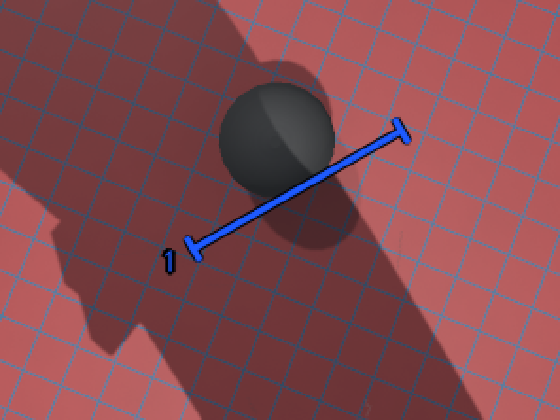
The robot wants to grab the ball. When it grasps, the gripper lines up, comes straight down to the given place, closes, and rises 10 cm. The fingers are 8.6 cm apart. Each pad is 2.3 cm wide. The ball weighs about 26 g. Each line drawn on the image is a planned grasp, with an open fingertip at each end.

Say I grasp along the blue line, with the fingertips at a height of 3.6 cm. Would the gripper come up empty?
Yes.
